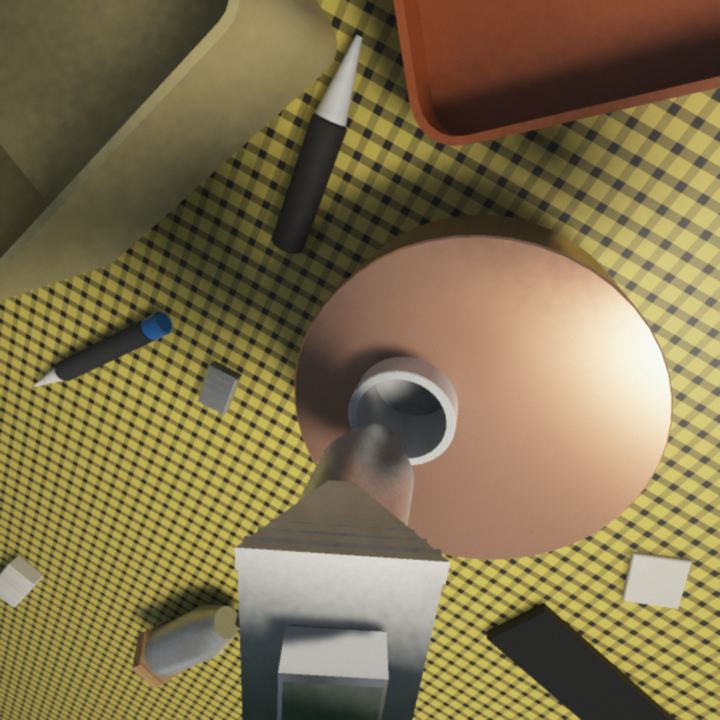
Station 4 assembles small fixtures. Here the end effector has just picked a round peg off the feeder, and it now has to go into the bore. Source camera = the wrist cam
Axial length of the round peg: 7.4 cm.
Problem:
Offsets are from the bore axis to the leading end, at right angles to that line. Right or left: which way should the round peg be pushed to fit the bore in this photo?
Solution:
It should be pushed to the right.
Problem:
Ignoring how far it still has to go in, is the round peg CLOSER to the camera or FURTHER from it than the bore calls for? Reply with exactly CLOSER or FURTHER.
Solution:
FURTHER
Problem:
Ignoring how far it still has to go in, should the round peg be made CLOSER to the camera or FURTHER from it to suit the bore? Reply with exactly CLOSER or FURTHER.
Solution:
CLOSER
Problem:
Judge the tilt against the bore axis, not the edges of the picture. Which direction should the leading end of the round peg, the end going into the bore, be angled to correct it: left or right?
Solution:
right
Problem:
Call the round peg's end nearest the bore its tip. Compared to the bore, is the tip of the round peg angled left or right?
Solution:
Left.
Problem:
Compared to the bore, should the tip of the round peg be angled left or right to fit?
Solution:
Right.
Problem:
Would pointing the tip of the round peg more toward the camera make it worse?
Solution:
No
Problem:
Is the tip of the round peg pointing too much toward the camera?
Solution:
No
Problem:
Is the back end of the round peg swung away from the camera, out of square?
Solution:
No
